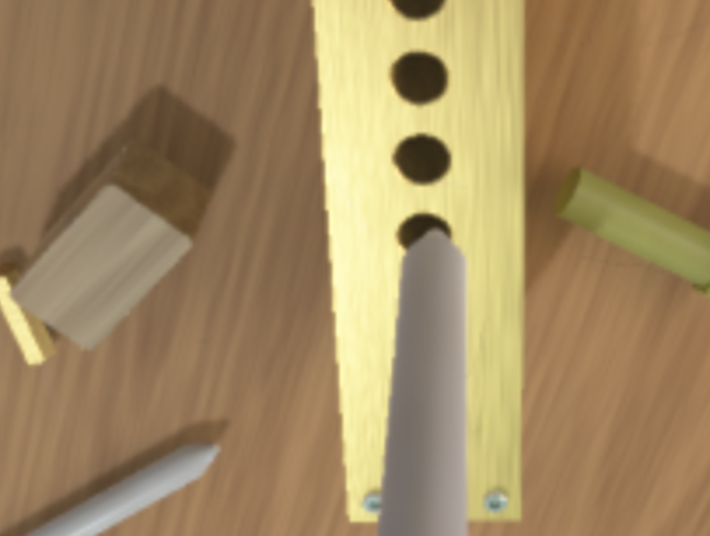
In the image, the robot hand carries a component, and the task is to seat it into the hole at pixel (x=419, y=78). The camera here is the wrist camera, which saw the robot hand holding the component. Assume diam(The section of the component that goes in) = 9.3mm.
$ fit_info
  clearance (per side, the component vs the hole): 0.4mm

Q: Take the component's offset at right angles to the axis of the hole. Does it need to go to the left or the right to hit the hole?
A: left

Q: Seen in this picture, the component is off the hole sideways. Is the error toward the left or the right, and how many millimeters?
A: Toward the right, 5.5 mm

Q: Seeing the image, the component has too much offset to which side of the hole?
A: The right

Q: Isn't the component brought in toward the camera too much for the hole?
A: No

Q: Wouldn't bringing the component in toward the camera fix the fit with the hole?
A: Yes

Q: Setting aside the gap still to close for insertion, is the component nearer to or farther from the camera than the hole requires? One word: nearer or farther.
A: farther

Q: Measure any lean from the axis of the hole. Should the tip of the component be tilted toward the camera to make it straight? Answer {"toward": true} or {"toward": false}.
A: {"toward": true}

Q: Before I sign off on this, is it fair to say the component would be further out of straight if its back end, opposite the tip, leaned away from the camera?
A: No

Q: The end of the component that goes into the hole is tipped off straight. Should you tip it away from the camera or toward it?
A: toward
